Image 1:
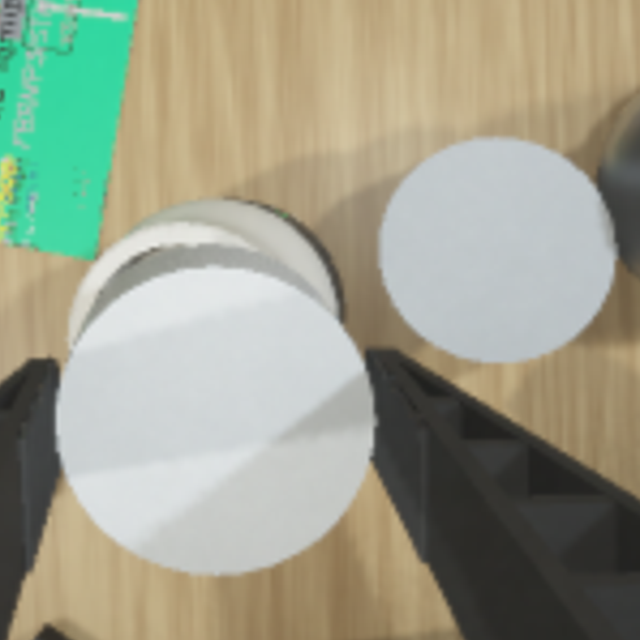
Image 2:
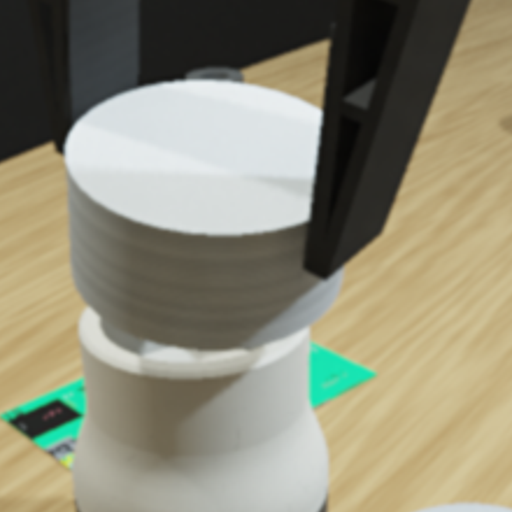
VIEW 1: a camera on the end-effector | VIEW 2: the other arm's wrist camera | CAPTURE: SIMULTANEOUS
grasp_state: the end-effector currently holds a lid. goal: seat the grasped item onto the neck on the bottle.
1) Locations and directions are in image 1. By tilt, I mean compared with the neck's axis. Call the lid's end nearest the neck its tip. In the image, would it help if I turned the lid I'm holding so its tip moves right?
Yes

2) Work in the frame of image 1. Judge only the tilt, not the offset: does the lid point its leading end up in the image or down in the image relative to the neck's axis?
Up

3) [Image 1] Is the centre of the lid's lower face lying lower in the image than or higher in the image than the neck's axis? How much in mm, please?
Lower, 4.6 mm

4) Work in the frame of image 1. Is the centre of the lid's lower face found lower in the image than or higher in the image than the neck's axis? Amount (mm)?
Lower, 4.6 mm
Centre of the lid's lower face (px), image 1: [210, 381]
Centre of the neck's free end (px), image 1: [180, 340]
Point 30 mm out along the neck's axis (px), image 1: [141, 365]
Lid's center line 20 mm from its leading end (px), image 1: [214, 420]
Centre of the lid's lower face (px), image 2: [206, 262]
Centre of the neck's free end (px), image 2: [193, 315]
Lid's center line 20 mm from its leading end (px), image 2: [212, 156]
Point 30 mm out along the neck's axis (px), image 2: [187, 150]
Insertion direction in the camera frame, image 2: [0.02, 0.85, 0.52]
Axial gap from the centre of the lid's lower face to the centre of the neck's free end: 13.6 mm
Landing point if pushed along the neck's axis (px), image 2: [209, 336]
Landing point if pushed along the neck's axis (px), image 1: [223, 369]

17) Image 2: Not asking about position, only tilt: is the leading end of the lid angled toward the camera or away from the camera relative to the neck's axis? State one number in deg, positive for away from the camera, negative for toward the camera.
12.4

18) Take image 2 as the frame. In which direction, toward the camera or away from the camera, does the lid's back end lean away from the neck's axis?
Toward
